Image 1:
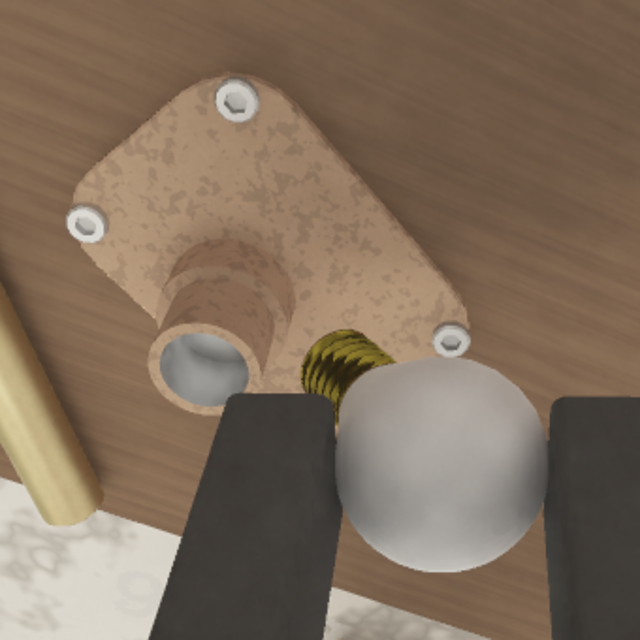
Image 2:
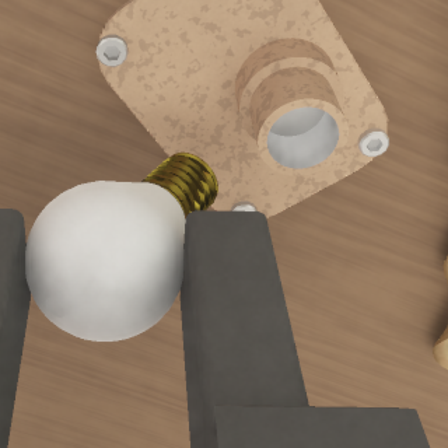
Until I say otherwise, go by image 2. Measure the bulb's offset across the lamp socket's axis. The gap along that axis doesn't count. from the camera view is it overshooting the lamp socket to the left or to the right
to the left
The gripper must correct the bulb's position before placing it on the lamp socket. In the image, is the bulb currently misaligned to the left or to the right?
To the left
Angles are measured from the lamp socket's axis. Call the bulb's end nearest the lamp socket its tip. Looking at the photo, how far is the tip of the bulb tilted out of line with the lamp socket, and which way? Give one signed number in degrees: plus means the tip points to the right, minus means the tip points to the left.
34°
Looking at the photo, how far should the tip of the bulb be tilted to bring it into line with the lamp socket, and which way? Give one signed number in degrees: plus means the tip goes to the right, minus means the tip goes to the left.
-34°
